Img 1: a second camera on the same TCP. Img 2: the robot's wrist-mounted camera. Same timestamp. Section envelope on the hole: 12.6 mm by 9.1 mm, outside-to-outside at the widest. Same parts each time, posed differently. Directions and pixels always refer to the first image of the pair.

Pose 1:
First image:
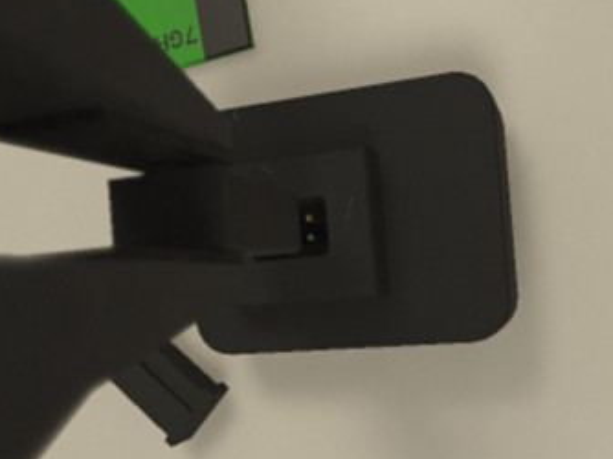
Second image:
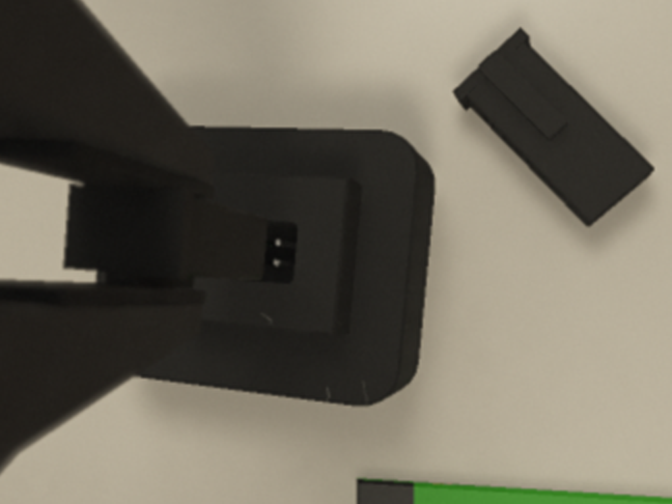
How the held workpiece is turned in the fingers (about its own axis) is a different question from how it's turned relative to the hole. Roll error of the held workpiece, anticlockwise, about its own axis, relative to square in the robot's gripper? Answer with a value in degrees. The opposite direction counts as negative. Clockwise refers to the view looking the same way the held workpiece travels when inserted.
0

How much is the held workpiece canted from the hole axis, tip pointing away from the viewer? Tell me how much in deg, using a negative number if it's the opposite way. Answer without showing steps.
0

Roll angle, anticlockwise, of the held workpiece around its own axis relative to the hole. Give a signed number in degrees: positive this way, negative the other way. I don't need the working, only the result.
0

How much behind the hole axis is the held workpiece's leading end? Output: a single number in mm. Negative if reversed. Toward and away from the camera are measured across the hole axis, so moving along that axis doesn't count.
0.0
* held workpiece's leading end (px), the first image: (258,225)
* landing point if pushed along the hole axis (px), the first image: (288,229)
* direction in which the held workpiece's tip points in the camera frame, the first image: [0.36, -0.02, 0.93]

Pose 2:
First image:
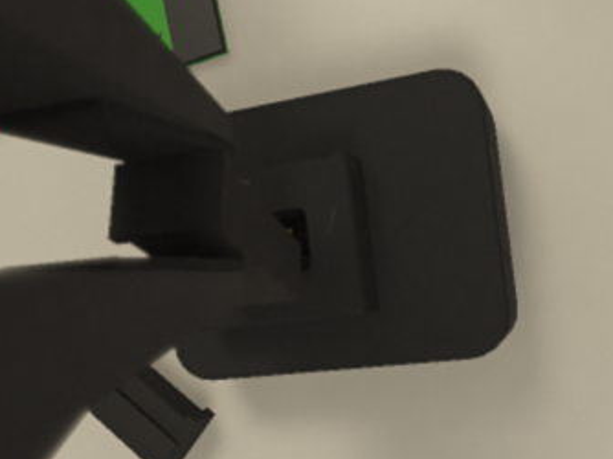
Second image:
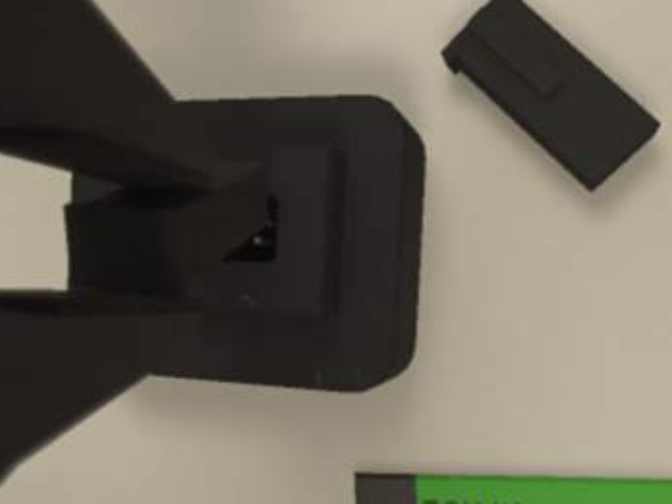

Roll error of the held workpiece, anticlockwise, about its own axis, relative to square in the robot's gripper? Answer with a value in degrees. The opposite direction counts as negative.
0

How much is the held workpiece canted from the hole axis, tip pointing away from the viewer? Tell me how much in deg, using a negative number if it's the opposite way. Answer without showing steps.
-2

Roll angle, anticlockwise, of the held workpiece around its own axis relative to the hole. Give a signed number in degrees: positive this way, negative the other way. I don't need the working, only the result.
-2

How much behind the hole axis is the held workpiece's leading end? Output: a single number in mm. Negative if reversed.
-0.6
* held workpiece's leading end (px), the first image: (260,275)
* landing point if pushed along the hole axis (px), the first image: (269,274)
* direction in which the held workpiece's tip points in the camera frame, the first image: [0.36, 0.29, 0.88]
